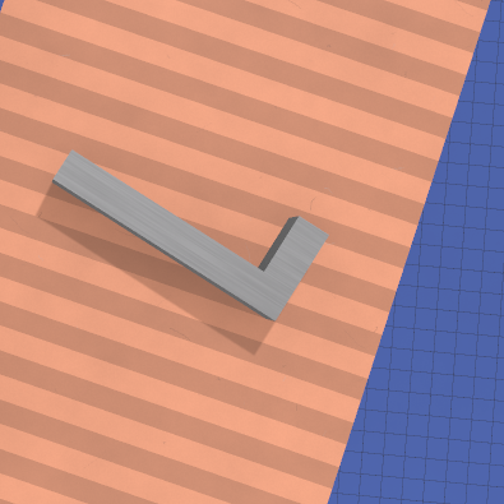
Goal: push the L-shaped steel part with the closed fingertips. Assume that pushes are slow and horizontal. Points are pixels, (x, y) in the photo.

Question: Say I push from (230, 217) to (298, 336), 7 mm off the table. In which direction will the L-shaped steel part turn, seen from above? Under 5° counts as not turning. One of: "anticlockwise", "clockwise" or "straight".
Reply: clockwise

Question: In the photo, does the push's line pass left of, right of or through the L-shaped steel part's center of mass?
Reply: Right of it
